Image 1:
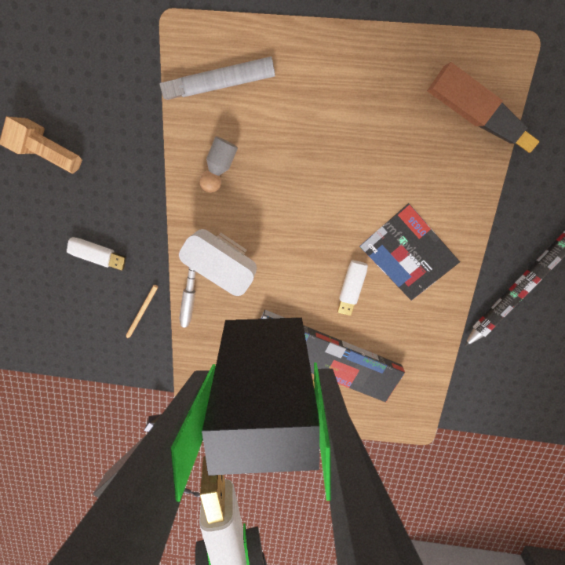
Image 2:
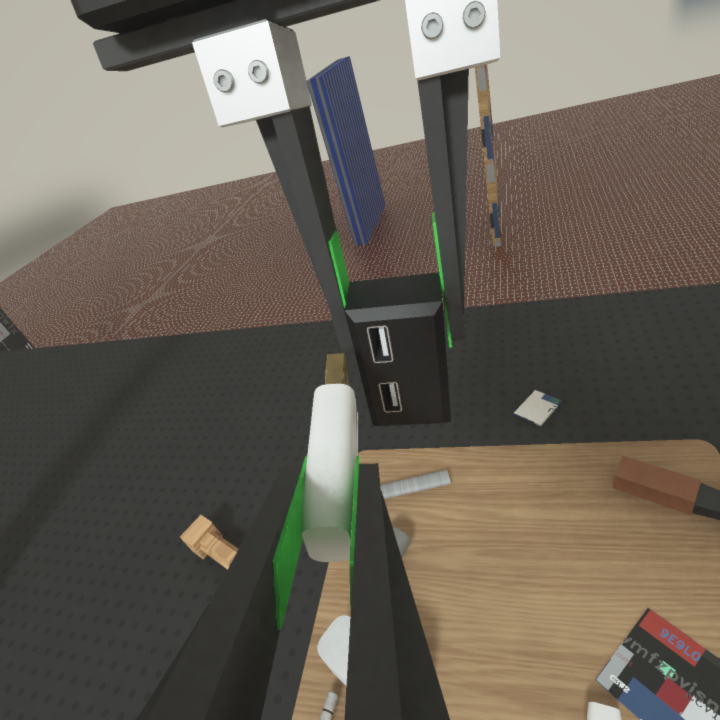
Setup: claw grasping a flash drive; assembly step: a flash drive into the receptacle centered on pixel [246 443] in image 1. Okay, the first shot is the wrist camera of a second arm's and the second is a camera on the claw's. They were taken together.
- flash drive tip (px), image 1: [209, 472]
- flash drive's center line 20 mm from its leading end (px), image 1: [221, 520]
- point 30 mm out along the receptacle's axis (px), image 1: [252, 518]
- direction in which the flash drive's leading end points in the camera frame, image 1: [-0.09, -0.91, -0.41]
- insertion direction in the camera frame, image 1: [-0.02, -0.91, -0.41]
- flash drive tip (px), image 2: [338, 370]
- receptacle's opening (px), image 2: [380, 344]
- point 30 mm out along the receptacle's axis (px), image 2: [374, 432]
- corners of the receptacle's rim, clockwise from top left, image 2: [368, 328], [386, 326], [392, 360], [375, 361]
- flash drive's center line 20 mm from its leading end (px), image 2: [335, 430]
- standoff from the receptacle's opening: 9.4 mm
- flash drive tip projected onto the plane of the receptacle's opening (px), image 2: [342, 346]
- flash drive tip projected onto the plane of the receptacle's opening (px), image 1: [206, 447]
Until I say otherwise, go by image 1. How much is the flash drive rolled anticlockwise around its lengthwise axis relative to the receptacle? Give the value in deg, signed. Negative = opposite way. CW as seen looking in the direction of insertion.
-5
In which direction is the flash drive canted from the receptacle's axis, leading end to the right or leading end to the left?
left
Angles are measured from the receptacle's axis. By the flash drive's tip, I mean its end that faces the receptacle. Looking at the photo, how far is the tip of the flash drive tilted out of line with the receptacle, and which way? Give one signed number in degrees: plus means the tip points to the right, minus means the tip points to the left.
-4°
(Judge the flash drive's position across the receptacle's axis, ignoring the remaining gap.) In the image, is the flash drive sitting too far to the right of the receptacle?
No
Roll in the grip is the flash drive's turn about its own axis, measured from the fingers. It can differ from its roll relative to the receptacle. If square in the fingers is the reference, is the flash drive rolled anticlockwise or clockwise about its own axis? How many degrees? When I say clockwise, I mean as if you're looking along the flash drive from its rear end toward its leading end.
anticlockwise, 4 degrees
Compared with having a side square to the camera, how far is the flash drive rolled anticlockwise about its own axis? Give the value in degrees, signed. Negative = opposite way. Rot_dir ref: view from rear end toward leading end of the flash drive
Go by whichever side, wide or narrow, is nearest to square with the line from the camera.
15
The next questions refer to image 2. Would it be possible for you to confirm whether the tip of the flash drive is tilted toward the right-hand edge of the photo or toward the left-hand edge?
It is tilted toward the left-hand edge.
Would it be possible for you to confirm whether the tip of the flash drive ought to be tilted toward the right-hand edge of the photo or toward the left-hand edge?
It ought to be tilted toward the right-hand edge.
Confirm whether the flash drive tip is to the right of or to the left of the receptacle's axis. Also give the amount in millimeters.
left, 10.3 mm
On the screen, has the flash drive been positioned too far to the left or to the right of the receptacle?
It has been positioned too far to the left.
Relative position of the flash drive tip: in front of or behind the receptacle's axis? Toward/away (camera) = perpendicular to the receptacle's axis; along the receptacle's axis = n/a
behind
